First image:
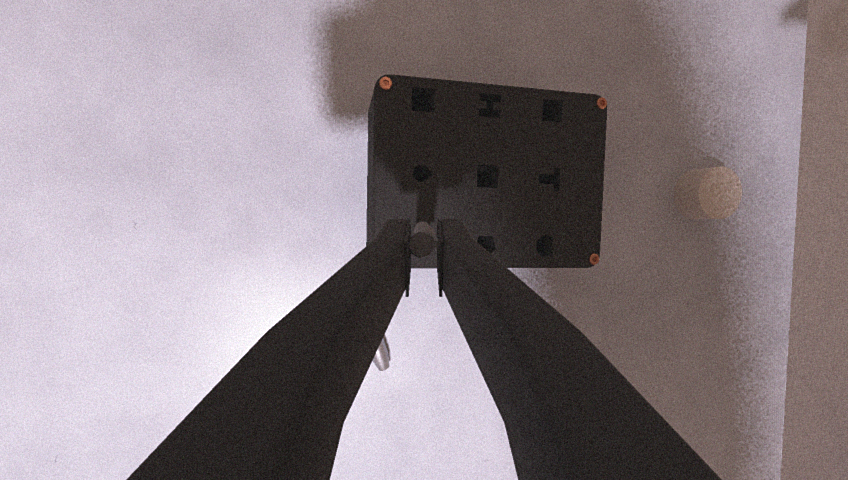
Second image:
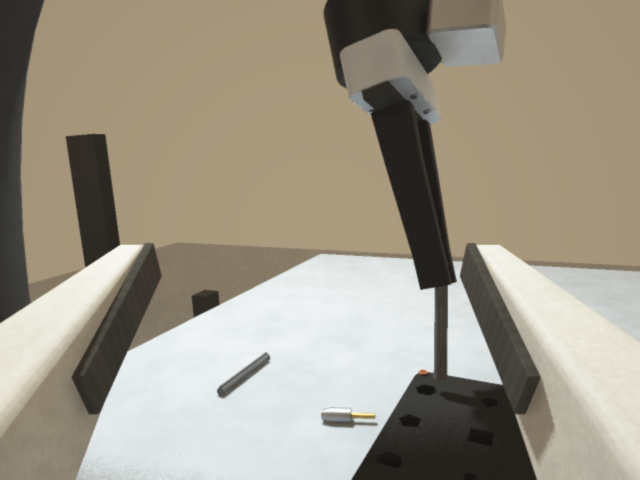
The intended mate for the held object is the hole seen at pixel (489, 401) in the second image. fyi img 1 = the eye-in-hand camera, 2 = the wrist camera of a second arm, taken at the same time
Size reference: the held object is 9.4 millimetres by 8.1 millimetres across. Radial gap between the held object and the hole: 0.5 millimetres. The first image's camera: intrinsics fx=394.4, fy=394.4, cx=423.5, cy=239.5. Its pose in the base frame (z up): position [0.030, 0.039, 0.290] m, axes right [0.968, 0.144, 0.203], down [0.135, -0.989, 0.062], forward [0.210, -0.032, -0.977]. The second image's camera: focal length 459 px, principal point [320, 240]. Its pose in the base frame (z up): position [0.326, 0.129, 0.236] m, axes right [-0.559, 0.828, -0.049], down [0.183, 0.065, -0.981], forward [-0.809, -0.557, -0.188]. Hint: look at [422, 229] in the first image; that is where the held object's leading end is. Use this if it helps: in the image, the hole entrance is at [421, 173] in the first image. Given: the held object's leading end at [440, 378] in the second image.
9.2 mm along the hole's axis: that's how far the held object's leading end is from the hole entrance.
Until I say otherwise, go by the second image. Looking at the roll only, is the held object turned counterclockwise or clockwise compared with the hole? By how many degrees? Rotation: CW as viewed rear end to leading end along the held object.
2° counterclockwise
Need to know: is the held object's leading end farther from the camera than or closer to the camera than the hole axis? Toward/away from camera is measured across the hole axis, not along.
Farther
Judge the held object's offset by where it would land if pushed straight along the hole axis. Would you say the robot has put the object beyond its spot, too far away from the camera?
Yes
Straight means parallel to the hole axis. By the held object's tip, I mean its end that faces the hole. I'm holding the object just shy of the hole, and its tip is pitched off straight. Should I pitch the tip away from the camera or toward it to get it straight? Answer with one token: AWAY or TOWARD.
AWAY
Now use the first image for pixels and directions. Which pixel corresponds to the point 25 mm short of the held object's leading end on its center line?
[422, 233]
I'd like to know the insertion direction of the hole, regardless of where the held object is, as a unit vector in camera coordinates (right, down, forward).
[-0.20, -0.06, 0.98]
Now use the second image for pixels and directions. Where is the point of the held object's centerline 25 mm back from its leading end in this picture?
[440, 337]
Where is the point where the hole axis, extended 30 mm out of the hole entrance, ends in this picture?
[490, 354]
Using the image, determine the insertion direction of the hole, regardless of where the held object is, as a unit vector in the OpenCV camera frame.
[0.05, 0.98, 0.19]
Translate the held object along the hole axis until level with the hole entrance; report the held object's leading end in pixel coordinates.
[440, 392]
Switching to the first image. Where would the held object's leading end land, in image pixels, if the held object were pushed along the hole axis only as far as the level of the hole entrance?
[419, 228]
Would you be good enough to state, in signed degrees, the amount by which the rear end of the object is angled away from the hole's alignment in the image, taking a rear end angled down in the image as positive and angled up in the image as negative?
+2°
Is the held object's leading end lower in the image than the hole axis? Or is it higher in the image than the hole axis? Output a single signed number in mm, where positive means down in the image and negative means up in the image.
29.2
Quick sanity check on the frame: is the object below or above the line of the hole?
Below
